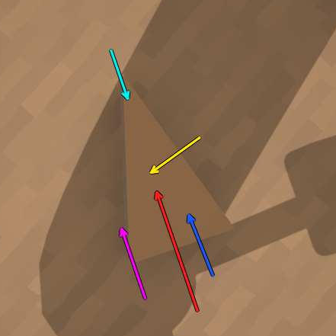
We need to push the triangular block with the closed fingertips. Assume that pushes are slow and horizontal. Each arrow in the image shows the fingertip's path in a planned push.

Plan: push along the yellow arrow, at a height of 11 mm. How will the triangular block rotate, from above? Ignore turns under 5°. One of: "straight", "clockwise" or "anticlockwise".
anticlockwise
